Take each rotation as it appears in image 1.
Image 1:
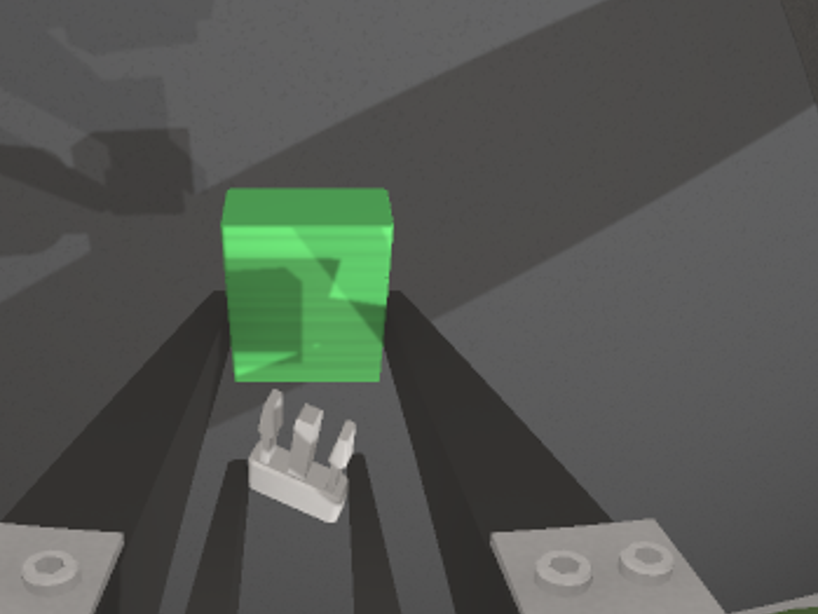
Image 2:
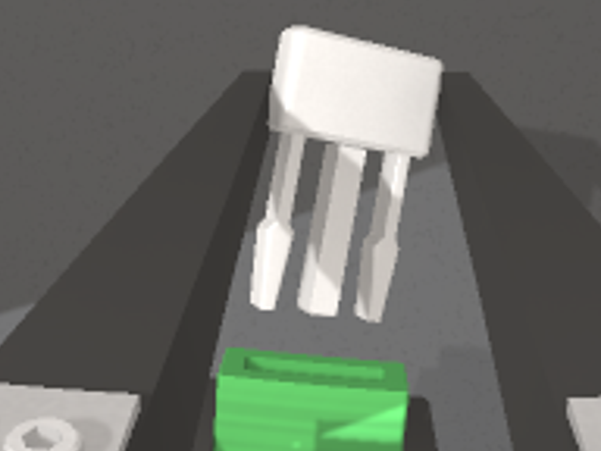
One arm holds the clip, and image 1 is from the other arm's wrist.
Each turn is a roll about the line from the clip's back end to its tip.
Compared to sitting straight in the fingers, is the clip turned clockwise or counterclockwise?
clockwise
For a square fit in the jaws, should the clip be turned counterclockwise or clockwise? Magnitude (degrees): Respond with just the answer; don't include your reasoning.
counterclockwise, 25.2 degrees
